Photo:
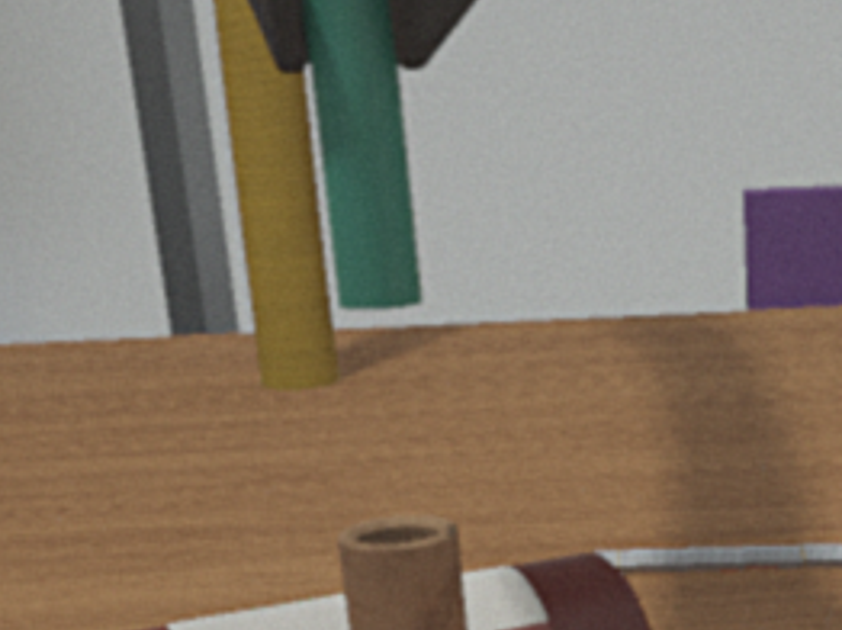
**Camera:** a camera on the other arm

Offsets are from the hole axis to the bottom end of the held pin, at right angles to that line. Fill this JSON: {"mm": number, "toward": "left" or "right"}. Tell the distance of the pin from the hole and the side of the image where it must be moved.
{"mm": 1.4, "toward": "left"}
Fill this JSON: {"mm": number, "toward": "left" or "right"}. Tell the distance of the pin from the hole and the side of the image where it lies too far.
{"mm": 1.4, "toward": "right"}
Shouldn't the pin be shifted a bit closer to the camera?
No
